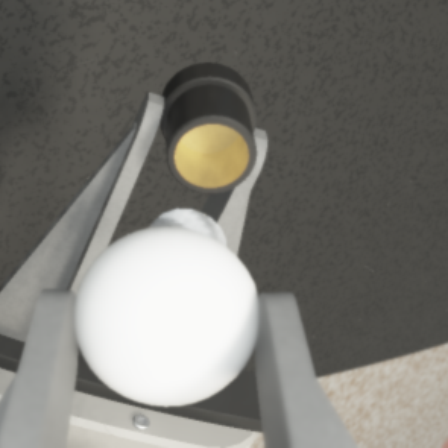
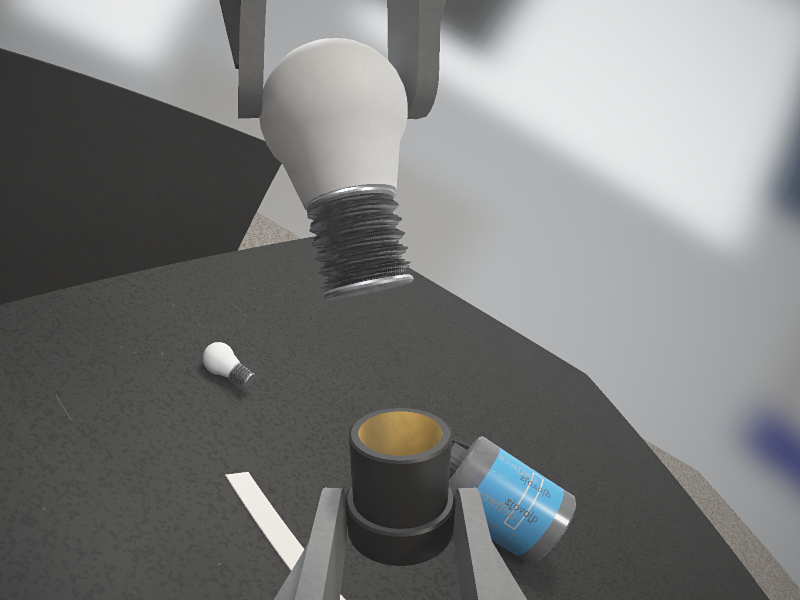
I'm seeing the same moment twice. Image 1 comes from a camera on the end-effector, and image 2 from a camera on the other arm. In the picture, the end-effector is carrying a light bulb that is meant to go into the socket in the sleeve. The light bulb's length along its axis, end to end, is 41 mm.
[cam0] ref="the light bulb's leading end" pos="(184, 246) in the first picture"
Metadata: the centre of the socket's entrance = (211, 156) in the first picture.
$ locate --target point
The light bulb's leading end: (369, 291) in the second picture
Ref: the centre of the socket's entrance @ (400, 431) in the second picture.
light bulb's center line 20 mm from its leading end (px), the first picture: (173, 290)
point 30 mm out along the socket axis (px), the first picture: (220, 250)
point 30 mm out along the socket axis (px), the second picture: (400, 261)
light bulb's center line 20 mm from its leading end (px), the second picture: (343, 162)
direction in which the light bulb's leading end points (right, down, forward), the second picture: [0.20, 0.98, -0.02]
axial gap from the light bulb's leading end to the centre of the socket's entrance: 26.3 mm
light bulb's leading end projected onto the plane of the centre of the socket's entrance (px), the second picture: (372, 444)
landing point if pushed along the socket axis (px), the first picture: (182, 166)

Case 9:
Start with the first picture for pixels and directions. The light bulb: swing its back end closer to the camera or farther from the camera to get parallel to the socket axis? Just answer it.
farther

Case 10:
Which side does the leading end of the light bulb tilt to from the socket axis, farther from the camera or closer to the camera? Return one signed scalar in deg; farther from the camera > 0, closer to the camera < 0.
20

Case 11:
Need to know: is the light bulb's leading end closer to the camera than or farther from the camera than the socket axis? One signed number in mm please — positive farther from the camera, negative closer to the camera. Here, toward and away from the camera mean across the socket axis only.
1.7

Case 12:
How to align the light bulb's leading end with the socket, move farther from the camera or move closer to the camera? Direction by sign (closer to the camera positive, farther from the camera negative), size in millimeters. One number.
1.7

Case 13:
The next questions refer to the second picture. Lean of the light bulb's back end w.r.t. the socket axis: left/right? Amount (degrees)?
11 degrees left

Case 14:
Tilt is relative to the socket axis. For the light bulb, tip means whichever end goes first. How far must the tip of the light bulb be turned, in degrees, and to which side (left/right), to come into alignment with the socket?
11 degrees, left
